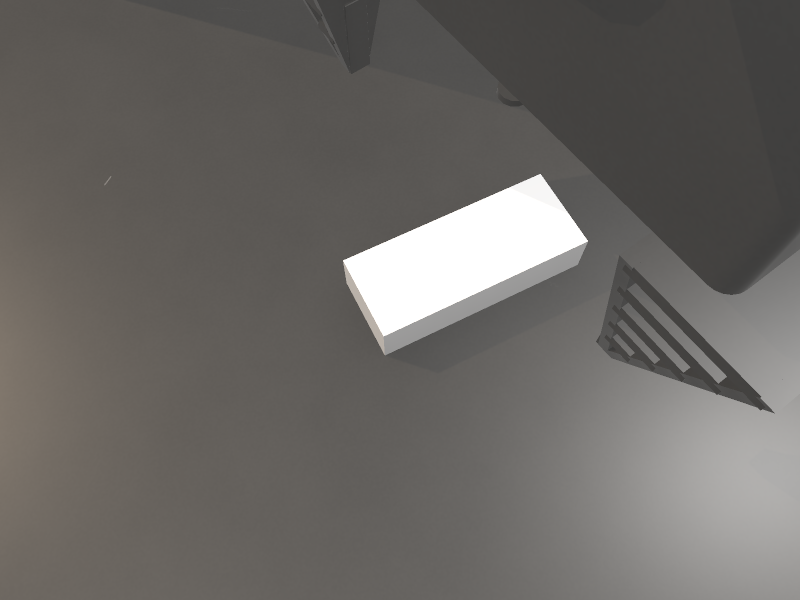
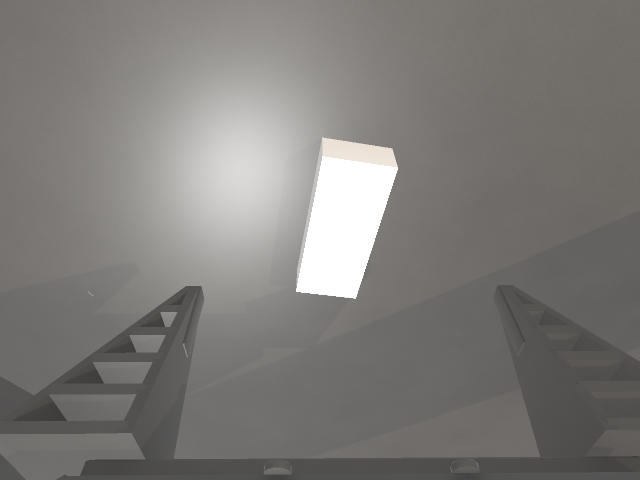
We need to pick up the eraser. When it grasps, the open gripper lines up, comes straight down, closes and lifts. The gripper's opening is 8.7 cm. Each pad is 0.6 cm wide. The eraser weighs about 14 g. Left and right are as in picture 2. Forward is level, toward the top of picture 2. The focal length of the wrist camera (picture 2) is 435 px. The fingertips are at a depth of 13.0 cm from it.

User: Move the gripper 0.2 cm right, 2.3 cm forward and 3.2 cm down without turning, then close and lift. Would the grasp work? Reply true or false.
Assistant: true

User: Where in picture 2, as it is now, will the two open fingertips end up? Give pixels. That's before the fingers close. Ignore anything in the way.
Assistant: (215, 169) and (486, 169)

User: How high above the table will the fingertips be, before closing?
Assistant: 0.8 cm

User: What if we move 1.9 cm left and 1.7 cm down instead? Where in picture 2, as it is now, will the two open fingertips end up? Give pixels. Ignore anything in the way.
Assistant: (154, 256) and (420, 255)

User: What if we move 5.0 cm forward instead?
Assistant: (165, 135) and (550, 136)

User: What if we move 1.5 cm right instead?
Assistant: (254, 292) and (545, 291)

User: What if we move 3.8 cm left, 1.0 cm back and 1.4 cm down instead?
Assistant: (103, 284) and (362, 284)
